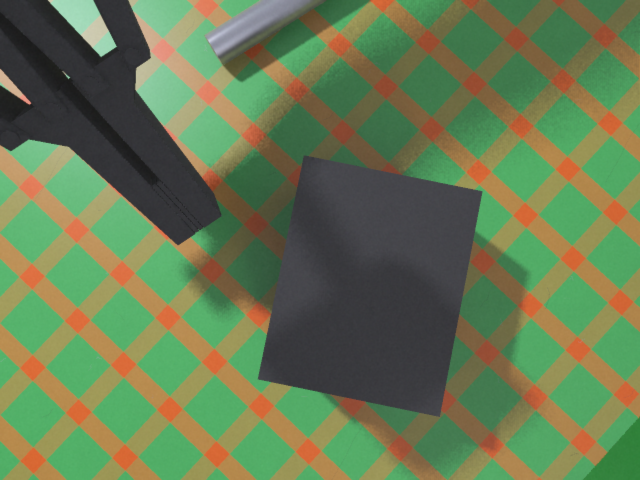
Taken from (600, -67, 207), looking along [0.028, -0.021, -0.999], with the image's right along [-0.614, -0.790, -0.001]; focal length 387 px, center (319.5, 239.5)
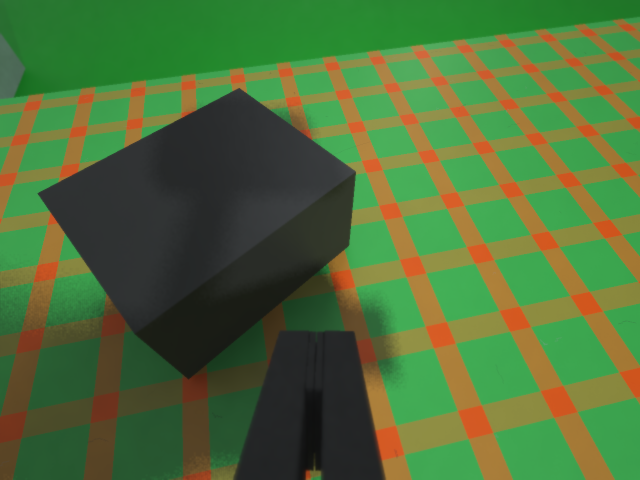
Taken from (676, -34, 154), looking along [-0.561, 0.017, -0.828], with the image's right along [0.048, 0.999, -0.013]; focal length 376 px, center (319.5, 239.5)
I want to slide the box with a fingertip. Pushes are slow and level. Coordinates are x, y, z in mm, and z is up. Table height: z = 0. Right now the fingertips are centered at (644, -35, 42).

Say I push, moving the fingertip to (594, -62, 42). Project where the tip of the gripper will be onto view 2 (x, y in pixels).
(237, 231)

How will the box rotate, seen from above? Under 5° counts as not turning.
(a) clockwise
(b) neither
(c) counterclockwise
b
